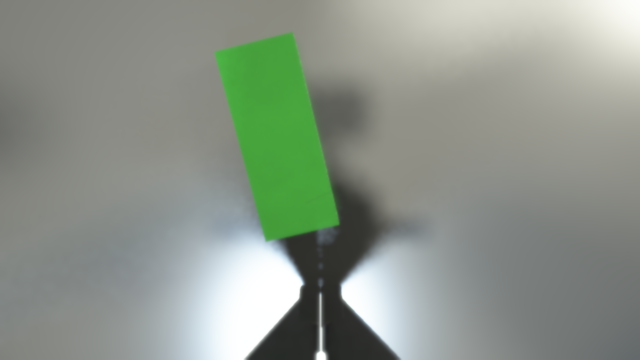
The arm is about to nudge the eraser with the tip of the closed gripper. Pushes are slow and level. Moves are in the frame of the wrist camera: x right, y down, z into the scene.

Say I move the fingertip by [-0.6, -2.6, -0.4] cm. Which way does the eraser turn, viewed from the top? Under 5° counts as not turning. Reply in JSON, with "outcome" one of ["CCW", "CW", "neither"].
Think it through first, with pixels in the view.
The push goes from [320, 298] to [300, 217].
In the view, it goes mostly up.
The center of mass is at [280, 139].
The push's line passes through the center of mass.
Pushing up, through the center of mass, slides it with almost no turn.
Answer: {"outcome": "neither"}
